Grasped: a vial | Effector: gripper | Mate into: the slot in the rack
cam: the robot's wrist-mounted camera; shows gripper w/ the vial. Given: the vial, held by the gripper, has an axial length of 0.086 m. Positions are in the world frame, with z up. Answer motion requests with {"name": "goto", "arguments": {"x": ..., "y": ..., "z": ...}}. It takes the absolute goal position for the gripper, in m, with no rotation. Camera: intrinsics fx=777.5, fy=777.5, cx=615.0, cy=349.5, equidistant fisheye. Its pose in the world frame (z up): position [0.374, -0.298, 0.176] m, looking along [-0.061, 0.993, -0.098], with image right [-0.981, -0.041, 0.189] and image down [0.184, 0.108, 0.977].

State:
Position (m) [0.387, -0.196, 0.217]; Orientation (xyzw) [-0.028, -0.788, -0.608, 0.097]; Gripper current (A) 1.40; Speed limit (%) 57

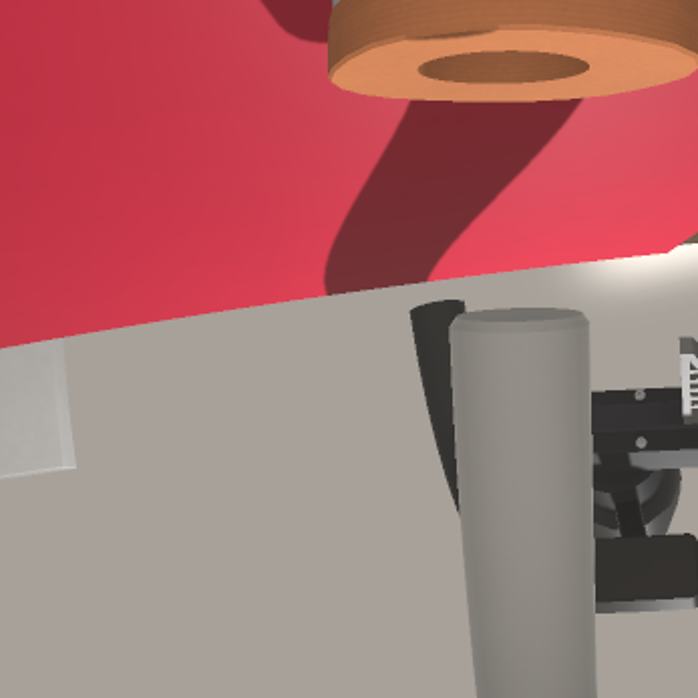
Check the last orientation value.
[-0.028, -0.788, -0.608, 0.097]
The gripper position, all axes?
[0.387, -0.196, 0.217]
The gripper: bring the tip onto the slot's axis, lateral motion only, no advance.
{"name": "goto", "arguments": {"x": 0.388, "y": -0.192, "z": 0.216}}
